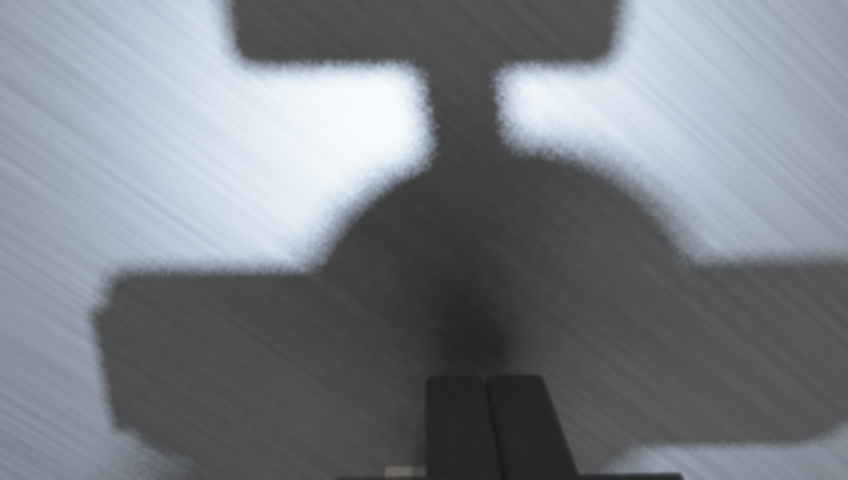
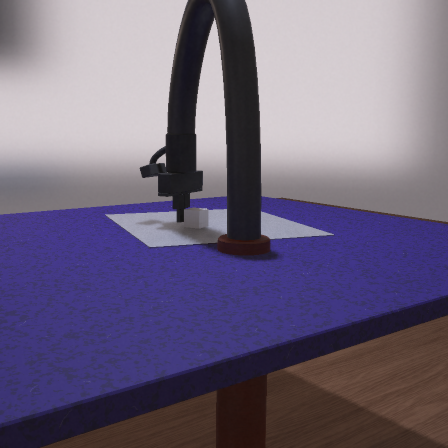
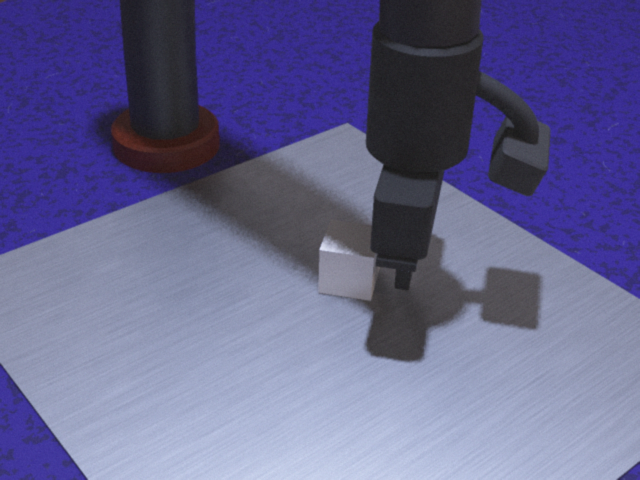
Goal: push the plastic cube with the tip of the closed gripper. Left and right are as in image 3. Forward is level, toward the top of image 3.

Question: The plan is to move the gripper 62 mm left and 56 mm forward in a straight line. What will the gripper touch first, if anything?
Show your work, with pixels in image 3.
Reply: Path of the gripper's tip: [403, 280] to [313, 231]
Height above the table: 7 mm to 7 mm
After 13 mm, a finger hits the plastic cube at [374, 254].
Answer: The plastic cube
